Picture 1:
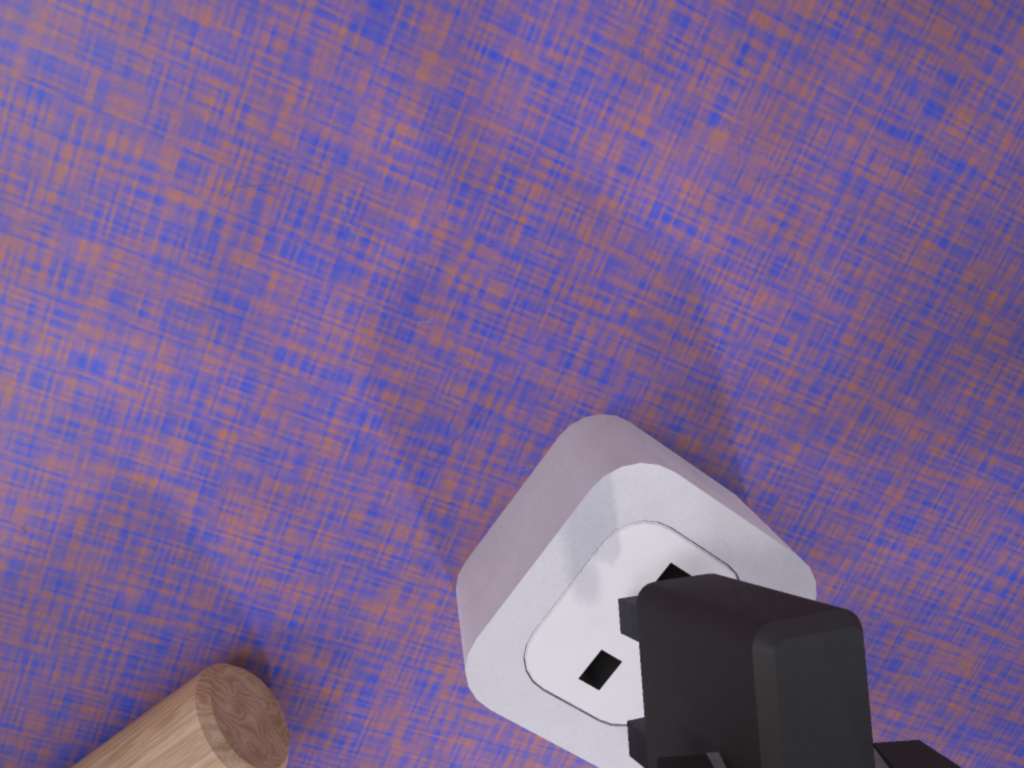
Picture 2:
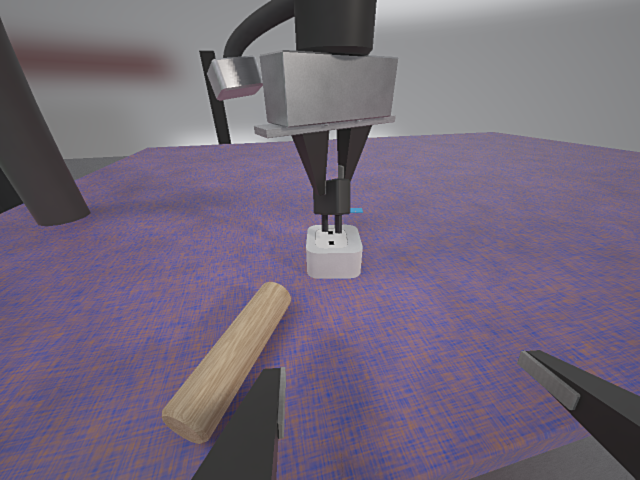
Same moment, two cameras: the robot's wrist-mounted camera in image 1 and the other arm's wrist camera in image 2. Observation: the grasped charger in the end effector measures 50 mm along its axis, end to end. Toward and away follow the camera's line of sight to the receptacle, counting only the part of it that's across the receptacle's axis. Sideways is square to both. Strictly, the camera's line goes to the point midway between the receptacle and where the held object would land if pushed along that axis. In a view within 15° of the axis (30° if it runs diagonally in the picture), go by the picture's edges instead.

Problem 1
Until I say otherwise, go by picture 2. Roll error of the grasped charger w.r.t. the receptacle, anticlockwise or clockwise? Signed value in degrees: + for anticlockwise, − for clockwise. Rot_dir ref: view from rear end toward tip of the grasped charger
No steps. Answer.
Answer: 35
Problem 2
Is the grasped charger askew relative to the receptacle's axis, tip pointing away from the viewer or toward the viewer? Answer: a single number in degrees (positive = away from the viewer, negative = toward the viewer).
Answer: -23
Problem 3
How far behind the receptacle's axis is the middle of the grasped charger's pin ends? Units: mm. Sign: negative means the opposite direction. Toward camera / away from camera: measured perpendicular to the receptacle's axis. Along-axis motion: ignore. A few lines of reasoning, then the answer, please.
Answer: Picture 2: tip at (331, 232), receptacle at (331, 237)
Picture 1: tip at (631, 674), receptacle at (634, 627)
Let g be the gap along the axis, d the offset away from picture 2's camera, and s the offset to the right in picture 2
s ≈ 0.4 mm
In picture 2 it looks 4.9 mm out along the axis: 0.87 g + 0.49 d = 4.9
In picture 1 it looks -4.2 mm across the axis (right is positive): 0.9 d + 0.43 s = -4.2
Solving: g = 8.4 mm, d = -4.9 mm
=> -4.9
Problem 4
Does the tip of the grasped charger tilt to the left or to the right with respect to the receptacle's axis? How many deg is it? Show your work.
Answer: Tip at (331, 232)
50 mm back along its center line: (330, 181)
If it were straight, that would be at (332, 183)
The difference has a component of 1.6 px to the left
At about 1.08 px/mm, that's 1.6 / 1.08 = 1.5 mm
Its rear end leans asin(1.5 / 50) = 2° that way, so its tip points to the right
=> right, 2 deg
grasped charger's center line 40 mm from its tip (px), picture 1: (775, 758)
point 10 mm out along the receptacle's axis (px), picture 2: (331, 229)
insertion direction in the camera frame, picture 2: [0.01, 0.86, 0.51]
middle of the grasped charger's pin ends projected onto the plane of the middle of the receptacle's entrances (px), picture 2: (331, 240)
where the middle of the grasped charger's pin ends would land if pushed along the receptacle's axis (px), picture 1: (619, 647)
